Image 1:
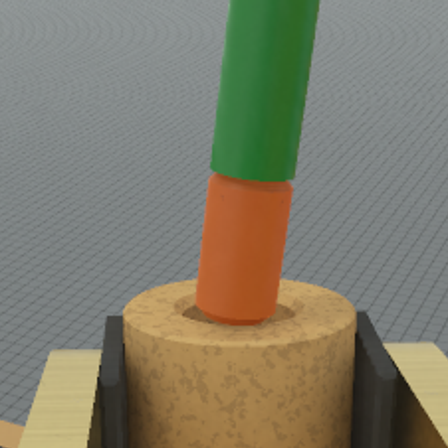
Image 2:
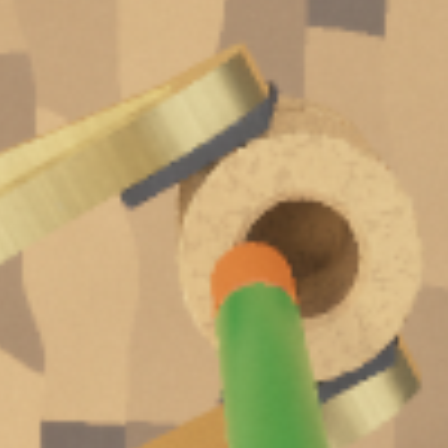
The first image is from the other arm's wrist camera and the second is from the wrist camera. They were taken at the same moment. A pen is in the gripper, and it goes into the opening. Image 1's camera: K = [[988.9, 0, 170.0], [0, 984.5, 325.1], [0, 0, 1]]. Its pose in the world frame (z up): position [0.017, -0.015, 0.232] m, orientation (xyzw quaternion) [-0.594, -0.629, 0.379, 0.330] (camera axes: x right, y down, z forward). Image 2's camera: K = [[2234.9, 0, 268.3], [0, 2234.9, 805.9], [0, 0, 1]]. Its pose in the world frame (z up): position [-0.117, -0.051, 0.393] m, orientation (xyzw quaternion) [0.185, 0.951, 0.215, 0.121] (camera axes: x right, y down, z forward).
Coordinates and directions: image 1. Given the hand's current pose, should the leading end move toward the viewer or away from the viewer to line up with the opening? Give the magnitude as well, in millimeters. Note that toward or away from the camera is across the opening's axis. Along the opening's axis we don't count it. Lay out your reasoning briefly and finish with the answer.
Leading end at (233, 315), opening at (238, 305)
Gap along the axis ≈ 0.5 mm
Pushed straight in, it lands at (233, 320)
Its miss has a component of 14.9 px toward the viewer
Scale that way ≈ 2.99 px/mm
Offset = 14.9 / 2.99 = 5.0 mm
Answer: 5.0 mm away
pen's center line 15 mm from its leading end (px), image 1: (253, 159)
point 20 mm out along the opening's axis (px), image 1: (239, 102)
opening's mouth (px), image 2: (300, 260)
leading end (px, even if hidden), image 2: (250, 280)
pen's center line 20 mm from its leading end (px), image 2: (261, 347)
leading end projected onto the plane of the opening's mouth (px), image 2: (250, 279)

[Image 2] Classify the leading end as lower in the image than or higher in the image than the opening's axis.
lower

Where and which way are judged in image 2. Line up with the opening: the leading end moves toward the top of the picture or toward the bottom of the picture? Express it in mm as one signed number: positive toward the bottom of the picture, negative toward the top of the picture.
-1.7
